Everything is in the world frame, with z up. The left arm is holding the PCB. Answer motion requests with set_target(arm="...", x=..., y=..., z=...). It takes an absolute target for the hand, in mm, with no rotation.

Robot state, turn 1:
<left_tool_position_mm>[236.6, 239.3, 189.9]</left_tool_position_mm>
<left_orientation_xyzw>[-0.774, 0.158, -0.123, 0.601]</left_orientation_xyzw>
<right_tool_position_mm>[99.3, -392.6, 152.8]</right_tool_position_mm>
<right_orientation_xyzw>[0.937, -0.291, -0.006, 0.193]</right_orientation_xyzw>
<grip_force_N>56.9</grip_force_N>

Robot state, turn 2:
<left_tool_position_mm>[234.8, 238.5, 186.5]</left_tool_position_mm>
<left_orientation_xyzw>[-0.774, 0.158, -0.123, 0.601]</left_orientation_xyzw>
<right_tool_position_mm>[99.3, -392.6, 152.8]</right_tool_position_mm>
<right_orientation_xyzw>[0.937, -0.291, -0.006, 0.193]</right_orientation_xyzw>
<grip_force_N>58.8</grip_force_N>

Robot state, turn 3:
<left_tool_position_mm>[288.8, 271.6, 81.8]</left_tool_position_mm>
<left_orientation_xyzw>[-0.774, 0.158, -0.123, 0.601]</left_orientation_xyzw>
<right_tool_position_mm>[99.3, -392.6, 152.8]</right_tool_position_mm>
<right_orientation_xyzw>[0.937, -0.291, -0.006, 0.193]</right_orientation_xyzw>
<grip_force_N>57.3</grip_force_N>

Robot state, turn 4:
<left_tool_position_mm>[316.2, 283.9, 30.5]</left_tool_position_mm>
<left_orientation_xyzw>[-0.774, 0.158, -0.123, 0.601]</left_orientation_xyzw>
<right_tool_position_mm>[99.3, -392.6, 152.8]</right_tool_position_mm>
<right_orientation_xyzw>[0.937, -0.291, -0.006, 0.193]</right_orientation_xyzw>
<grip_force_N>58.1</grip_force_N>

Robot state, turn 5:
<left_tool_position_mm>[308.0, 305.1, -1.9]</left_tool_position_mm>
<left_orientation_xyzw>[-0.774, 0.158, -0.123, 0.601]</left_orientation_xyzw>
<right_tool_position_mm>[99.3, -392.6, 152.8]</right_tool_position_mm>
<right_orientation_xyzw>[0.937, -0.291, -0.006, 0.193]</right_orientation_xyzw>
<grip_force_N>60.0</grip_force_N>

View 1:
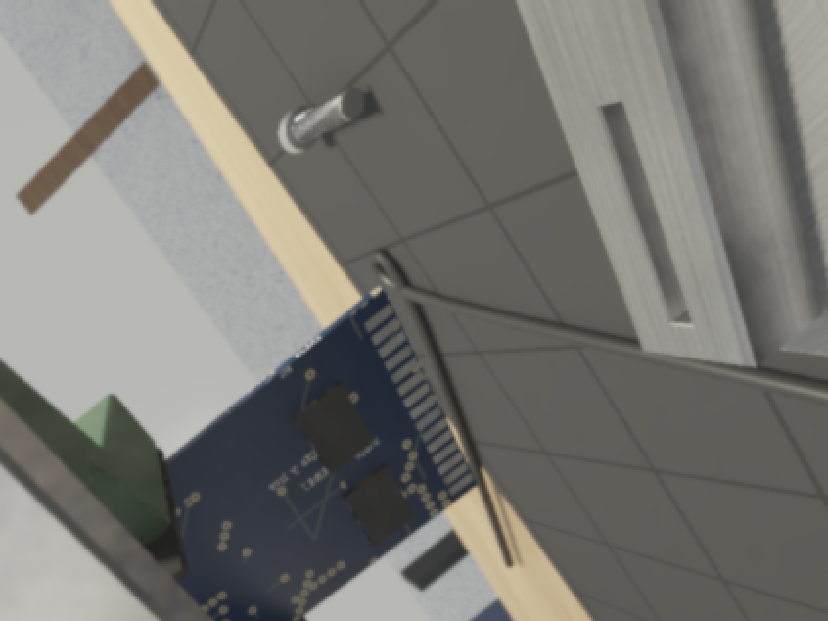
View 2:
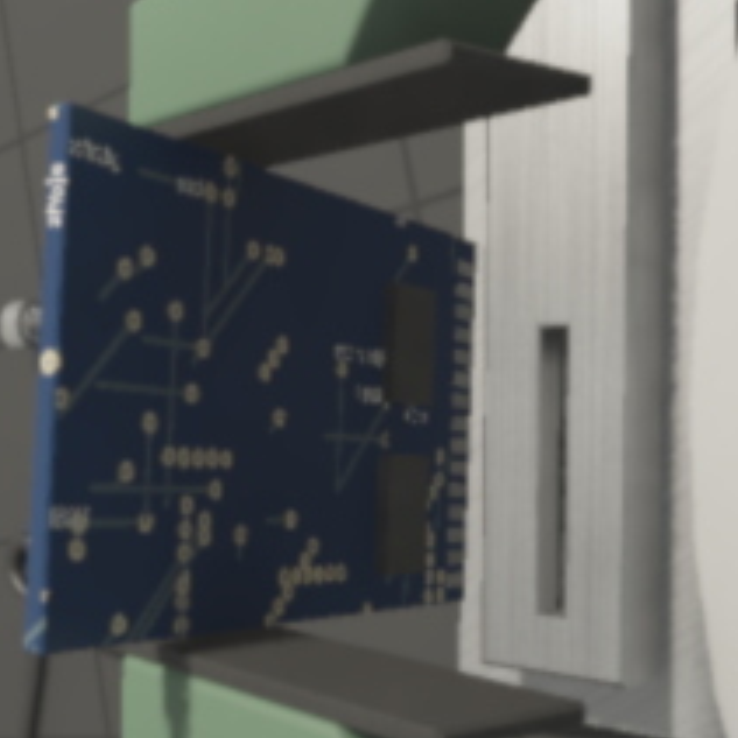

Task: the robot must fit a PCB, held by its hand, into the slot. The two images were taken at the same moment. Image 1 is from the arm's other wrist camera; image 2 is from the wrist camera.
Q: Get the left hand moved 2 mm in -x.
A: set_target(arm="left", x=306.0, y=305.1, z=-1.9)
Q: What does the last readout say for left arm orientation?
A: [-0.774, 0.158, -0.123, 0.601]
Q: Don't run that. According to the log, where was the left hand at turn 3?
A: [288.8, 271.6, 81.8]
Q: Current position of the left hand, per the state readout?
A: [308.0, 305.1, -1.9]
